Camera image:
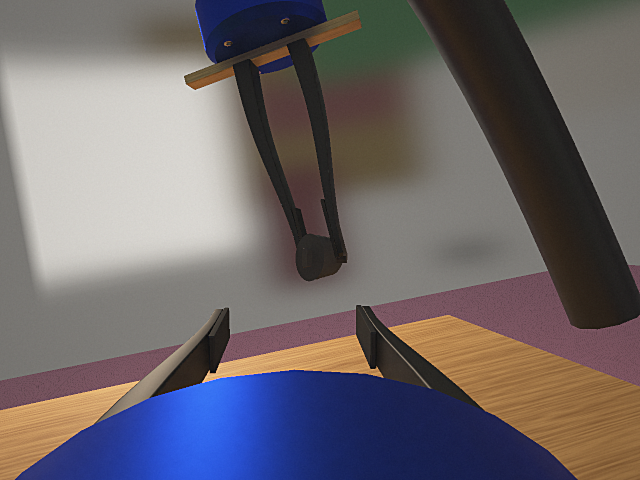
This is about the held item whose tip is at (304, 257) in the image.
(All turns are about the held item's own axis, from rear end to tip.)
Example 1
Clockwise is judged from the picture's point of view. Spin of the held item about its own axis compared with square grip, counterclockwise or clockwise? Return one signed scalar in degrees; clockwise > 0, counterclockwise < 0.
+16.6
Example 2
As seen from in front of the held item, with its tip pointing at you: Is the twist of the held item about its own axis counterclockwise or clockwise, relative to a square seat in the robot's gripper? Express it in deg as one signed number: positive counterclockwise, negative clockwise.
-16.6
